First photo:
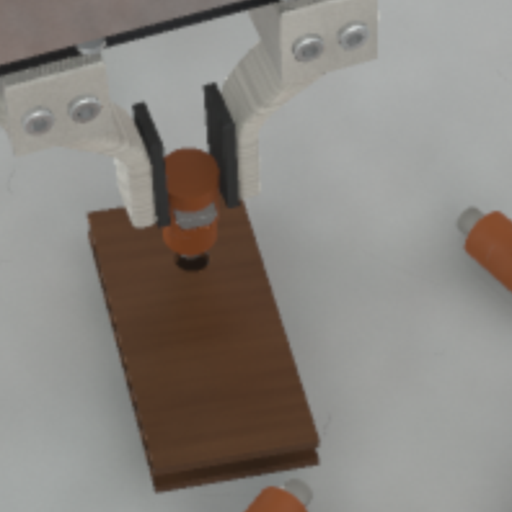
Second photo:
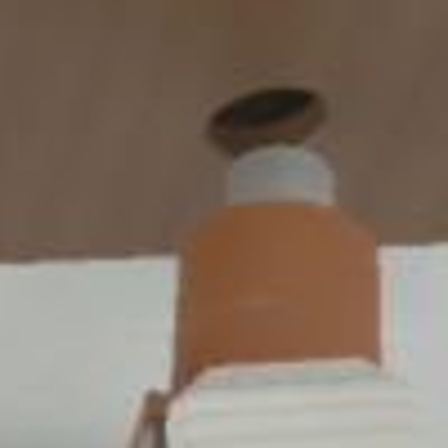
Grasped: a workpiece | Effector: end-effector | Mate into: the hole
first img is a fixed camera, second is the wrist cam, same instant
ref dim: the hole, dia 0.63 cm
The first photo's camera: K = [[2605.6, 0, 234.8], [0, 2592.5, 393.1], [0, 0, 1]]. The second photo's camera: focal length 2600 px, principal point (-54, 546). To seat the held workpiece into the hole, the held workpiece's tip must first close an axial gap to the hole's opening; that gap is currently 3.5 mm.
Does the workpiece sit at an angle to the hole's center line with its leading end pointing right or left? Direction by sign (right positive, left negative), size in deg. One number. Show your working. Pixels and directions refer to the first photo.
Leading end at (190, 246)
20 mm back along its center line: (189, 189)
If it were straight, that would be at (189, 171)
The difference has a component of 0.8 px left
At about 5.52 px/mm, that's 0.8 / 5.52 = 0.1 mm
Its tail end leans asin(0.1 / 20) = 0° that way
So: 0
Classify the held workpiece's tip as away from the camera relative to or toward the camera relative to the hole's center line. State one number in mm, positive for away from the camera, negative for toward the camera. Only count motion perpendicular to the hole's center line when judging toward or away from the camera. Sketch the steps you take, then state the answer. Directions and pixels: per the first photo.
The first photo: leading end at (190, 246), hole at (192, 258)
The second photo: leading end at (279, 177), hole at (267, 125)
Let g be the gap along the axis, d the offset away from the first photo's camera, and s the offset to the right in the first photo
s ≈ -0.3 mm
In the first photo it looks 2.3 mm out along the axis: 0.68 g + 0.73 d = 2.3
In the second photo it looks 0.1 mm across the axis (right is positive): 0.86 d - 0.51 s = 0.1
Solving: g = 3.4 mm, d = -0.1 mm
So: -0.1
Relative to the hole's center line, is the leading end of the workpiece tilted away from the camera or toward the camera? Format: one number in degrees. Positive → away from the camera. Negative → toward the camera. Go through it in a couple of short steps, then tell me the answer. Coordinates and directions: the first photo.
If it were straight, the workpiece would be seen about 43° from end-on
It's seen about 31° from end-on
Its tail end leans 43 - 31 = 12° toward the camera, so its leading end points away from the camera
So: 12
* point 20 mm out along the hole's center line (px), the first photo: (191, 184)
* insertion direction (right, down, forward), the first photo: [-0.01, 0.64, 0.77]
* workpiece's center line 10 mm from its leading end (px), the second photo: (277, 337)
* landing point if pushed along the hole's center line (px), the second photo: (268, 122)
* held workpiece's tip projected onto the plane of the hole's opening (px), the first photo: (190, 259)
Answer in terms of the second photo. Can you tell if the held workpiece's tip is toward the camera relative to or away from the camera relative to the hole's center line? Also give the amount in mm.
0.3 mm toward
